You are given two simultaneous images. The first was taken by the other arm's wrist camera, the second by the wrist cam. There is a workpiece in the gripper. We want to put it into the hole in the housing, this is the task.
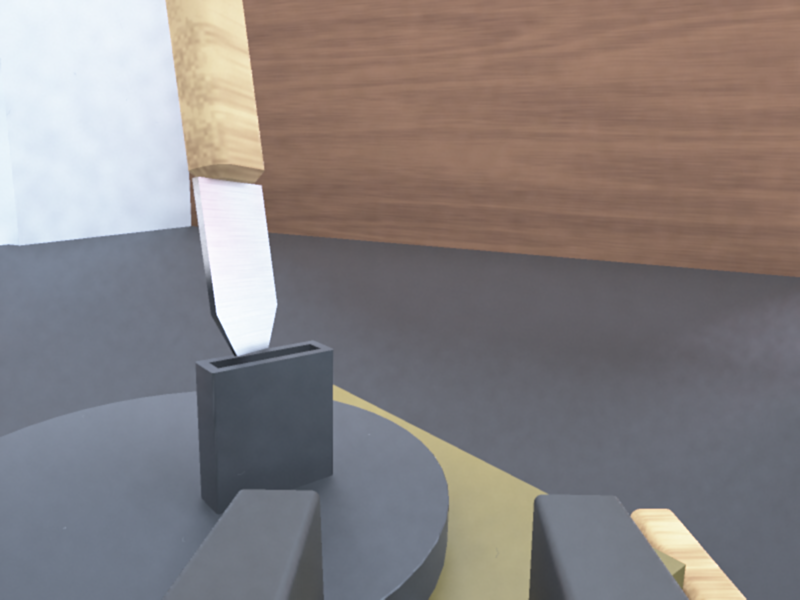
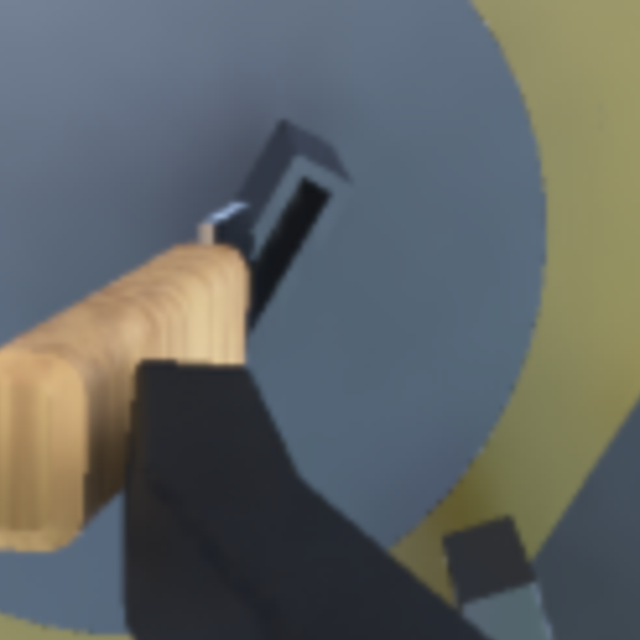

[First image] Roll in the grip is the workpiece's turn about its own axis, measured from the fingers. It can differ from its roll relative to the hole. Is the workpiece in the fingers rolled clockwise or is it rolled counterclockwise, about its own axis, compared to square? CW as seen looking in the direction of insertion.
Counterclockwise
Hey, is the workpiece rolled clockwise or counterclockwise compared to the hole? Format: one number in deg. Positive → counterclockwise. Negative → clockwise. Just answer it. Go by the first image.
+29
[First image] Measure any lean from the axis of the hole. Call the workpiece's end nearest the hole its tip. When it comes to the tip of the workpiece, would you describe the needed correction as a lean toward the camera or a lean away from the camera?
Away
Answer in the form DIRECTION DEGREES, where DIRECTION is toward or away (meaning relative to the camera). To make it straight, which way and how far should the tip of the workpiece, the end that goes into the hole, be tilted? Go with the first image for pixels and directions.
away 12
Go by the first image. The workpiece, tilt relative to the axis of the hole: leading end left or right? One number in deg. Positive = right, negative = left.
+6
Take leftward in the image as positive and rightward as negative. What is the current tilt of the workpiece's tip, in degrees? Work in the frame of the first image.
-6°
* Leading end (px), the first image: (251, 351)
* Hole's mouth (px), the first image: (267, 355)
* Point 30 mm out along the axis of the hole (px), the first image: (264, 193)
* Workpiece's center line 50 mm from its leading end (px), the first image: (215, 82)
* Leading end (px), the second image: (250, 277)
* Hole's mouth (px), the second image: (271, 264)
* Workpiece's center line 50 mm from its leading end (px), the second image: (173, 336)
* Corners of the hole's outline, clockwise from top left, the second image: (302, 176), (333, 192), (240, 350), (210, 335)
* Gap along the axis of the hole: 0.7 mm
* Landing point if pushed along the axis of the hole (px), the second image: (249, 276)
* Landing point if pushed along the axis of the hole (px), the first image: (252, 355)
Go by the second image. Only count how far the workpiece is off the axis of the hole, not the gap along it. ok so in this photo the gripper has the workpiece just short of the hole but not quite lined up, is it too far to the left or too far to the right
too far to the left
